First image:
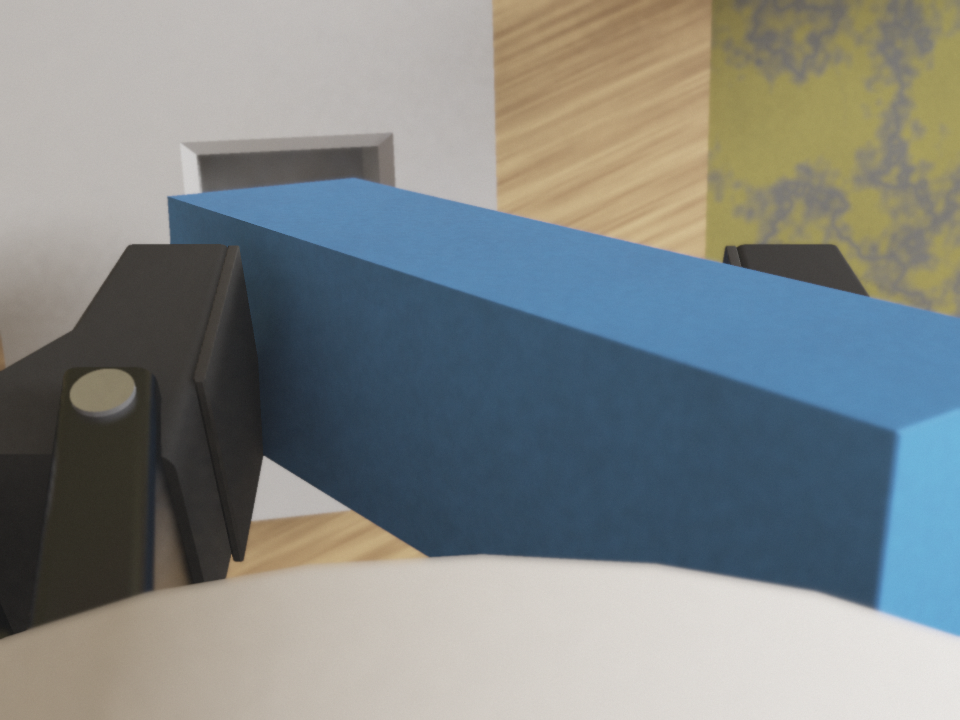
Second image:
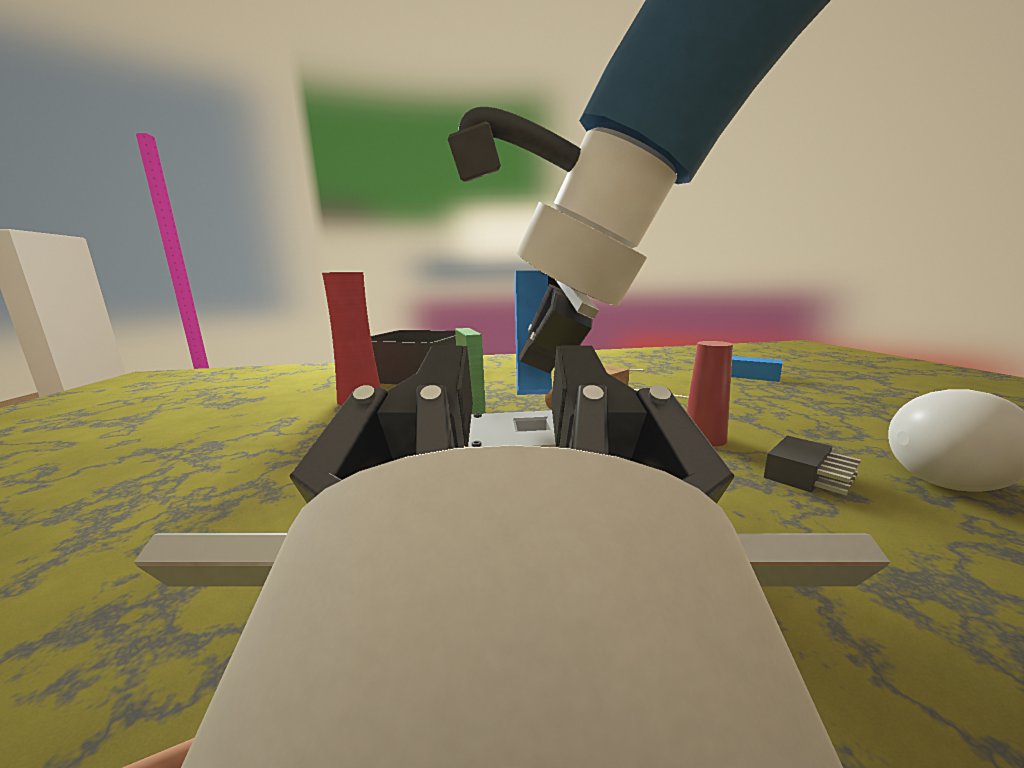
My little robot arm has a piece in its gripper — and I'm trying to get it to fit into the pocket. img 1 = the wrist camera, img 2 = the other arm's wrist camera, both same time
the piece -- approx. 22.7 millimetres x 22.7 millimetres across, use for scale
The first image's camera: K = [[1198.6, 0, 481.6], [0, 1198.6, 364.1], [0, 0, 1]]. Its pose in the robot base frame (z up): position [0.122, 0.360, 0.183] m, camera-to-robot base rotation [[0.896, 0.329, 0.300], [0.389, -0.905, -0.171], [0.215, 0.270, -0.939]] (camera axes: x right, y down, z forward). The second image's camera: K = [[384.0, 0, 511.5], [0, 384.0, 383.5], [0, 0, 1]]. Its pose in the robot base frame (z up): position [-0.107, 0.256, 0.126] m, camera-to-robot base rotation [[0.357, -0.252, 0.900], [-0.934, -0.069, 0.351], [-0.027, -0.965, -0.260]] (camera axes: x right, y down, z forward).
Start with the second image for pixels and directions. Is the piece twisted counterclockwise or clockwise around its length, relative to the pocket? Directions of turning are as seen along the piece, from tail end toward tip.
clockwise
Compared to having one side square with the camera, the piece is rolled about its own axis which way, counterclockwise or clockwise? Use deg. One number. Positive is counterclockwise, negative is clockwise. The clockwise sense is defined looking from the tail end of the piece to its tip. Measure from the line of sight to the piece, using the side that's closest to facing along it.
+5
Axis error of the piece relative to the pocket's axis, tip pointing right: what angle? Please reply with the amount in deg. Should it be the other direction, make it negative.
+1
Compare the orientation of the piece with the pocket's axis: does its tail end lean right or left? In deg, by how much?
left, 1°
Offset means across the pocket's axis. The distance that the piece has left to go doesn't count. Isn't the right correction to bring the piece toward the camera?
No
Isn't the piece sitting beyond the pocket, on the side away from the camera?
No
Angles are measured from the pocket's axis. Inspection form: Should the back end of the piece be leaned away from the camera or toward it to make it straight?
The back end should be leaned 26° toward the camera.
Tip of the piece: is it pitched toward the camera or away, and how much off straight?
Toward, 26°
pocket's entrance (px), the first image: (295, 241)
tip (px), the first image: (269, 288)
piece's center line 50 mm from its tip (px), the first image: (572, 408)
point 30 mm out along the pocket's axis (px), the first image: (314, 289)
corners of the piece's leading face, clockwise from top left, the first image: (166, 195), (353, 177), (357, 367), (180, 404)
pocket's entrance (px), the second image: (532, 423)
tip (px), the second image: (533, 392)
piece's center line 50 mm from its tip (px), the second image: (531, 323)
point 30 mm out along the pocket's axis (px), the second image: (532, 383)
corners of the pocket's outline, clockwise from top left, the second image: (515, 419), (546, 417), (551, 428), (518, 430)
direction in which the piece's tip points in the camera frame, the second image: [0.02, 0.98, -0.19]
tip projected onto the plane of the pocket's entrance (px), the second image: (534, 426)
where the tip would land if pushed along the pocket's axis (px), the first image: (259, 247)
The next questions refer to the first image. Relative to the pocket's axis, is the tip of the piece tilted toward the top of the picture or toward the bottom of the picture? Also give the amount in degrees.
up, 1°
